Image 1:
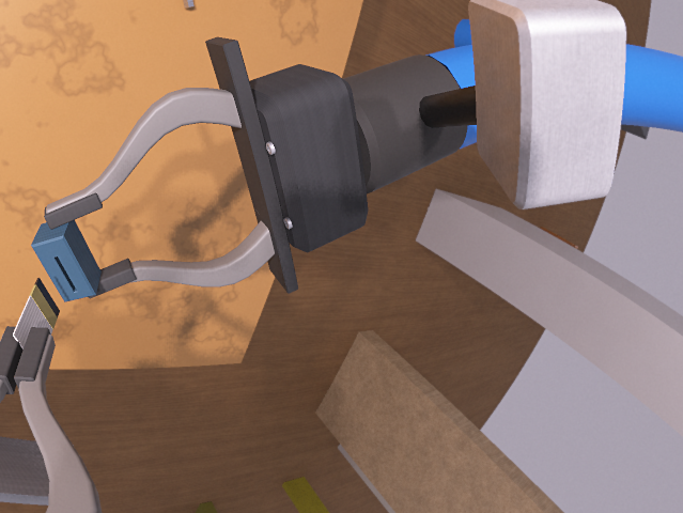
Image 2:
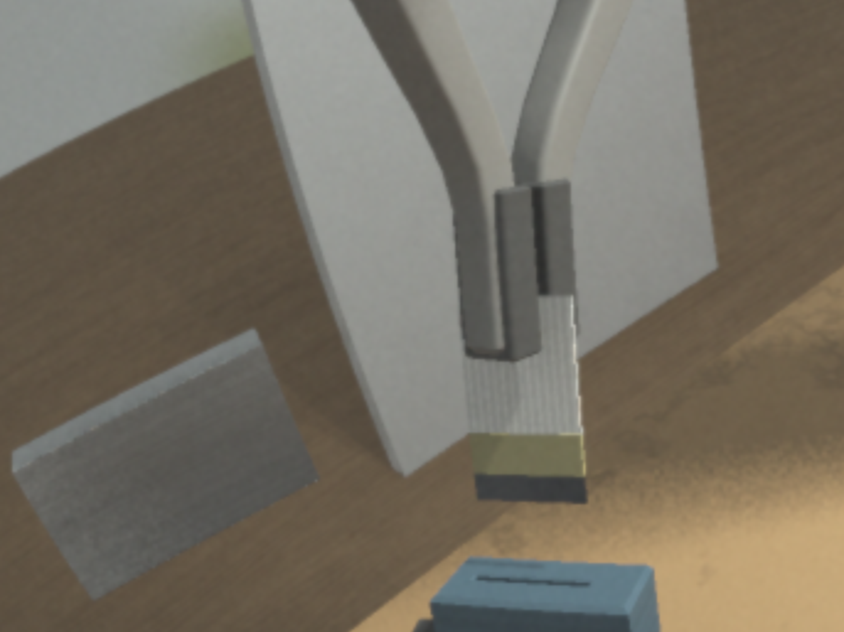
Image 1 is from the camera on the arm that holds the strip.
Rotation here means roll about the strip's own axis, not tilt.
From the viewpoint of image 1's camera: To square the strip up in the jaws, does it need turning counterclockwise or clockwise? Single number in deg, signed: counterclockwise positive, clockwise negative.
-16
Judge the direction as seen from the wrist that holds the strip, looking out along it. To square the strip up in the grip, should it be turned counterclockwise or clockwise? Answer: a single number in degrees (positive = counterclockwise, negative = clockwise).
-16
